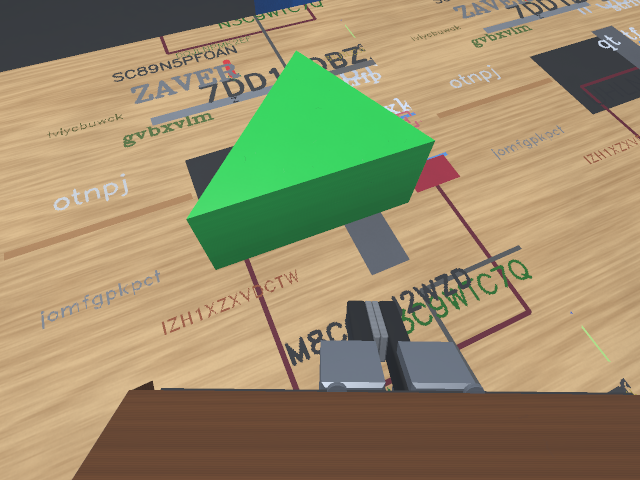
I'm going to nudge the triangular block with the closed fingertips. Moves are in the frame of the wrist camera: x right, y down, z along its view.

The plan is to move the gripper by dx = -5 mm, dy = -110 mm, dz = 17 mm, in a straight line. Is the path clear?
No
